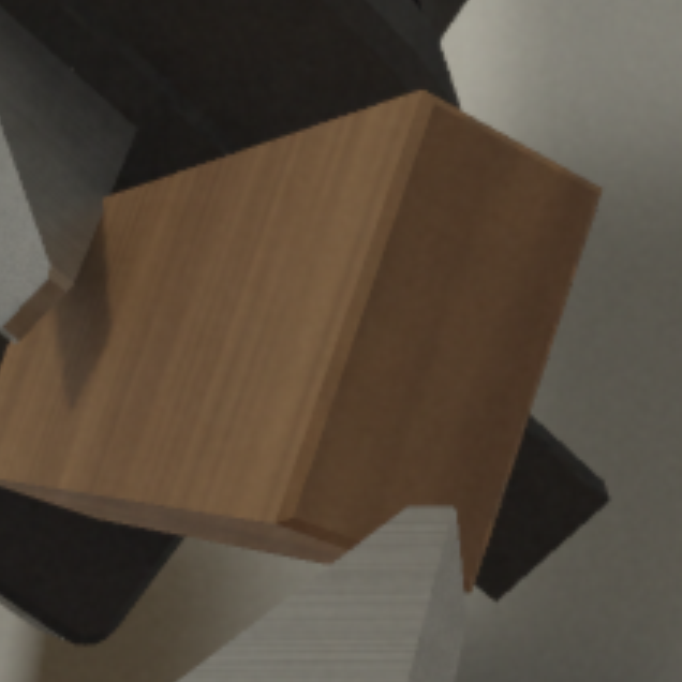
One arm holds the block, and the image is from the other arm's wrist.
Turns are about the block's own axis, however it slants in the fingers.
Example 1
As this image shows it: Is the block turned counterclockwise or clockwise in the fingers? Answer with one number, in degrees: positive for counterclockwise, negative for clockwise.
18
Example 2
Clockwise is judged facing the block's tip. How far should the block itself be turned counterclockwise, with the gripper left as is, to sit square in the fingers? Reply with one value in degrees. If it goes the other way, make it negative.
-18
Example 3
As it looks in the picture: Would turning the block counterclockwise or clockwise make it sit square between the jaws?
clockwise
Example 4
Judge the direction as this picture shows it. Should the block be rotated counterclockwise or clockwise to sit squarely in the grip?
clockwise
